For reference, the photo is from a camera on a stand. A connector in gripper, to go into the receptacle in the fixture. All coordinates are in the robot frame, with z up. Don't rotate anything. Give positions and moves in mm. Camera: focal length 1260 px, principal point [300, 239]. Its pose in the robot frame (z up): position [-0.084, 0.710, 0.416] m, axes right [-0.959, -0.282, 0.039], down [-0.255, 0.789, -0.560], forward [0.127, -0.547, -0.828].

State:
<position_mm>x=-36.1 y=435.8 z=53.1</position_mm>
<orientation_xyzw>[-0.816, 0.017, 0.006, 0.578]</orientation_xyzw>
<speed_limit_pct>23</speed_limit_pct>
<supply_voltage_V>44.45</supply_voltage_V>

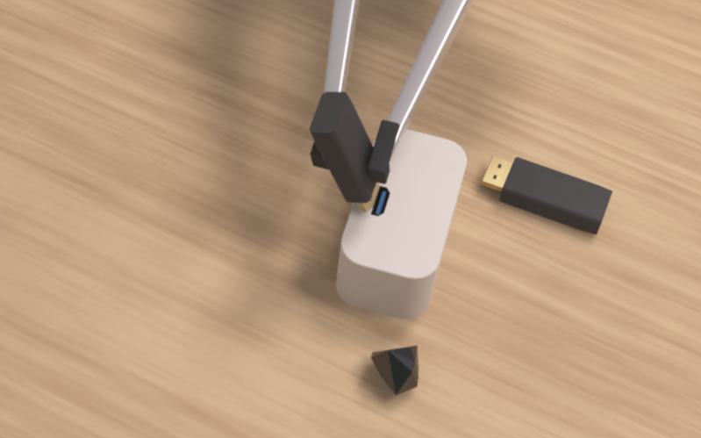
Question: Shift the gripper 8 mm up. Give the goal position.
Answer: x=-36.1 y=435.8 z=61.1
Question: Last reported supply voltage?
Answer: 44.45 V
